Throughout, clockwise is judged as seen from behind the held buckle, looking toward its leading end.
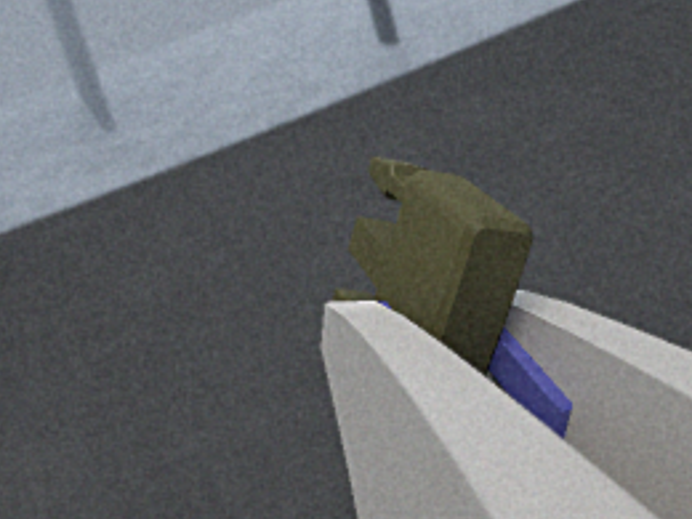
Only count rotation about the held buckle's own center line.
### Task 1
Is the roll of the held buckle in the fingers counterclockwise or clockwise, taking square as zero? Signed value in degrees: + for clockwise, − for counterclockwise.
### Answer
11

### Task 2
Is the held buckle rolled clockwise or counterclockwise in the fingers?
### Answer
Clockwise
